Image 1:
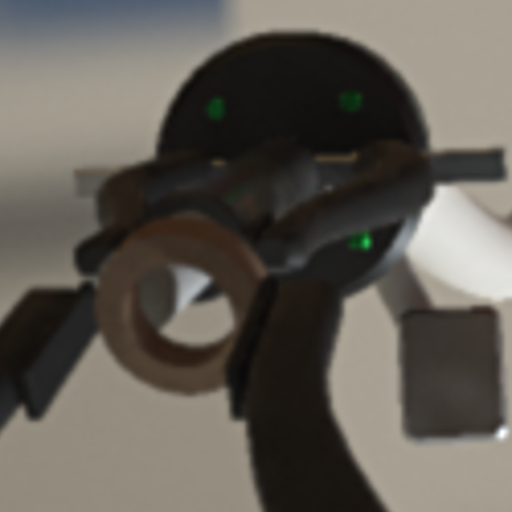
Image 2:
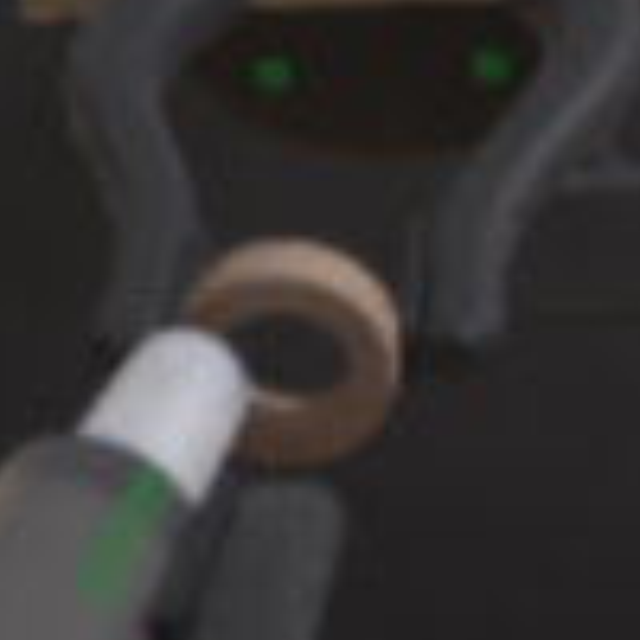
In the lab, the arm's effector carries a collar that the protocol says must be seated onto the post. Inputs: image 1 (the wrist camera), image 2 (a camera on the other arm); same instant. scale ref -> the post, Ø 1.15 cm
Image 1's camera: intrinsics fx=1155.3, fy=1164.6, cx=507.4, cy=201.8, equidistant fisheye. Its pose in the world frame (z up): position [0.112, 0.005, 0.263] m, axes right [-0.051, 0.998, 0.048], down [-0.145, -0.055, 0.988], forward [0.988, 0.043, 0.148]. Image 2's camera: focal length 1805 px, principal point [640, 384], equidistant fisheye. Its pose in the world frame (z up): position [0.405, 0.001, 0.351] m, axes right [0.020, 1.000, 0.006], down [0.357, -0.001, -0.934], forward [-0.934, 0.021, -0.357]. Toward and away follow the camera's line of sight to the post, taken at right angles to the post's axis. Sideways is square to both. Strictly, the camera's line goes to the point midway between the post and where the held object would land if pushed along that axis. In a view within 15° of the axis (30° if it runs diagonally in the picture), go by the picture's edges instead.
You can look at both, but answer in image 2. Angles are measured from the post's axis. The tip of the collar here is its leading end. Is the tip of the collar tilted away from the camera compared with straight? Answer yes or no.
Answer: yes

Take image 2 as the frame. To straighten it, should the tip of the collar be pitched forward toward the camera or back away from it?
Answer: The tip should be pitched forward toward the camera.

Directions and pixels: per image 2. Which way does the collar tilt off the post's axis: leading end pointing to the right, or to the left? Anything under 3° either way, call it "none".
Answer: right

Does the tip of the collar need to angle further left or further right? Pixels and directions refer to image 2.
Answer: Further left

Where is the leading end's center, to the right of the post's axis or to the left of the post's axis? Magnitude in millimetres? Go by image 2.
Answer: right, 7 mm

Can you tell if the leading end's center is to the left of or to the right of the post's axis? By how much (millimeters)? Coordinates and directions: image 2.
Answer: right, 7 mm
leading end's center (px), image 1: [189, 295]
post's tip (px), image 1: [136, 291]
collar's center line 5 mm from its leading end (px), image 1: [180, 313]
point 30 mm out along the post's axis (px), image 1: [63, 352]
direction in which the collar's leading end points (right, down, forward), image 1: [-0.02, -0.34, 0.94]
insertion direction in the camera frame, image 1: [-0.05, -0.13, 0.99]
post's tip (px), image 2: [184, 390]
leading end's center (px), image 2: [282, 374]
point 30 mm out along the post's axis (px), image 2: [244, 292]
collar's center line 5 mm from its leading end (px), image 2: [288, 346]
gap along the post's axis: 5 mm
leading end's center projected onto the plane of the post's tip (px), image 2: [273, 392]
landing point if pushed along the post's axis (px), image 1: [198, 287]
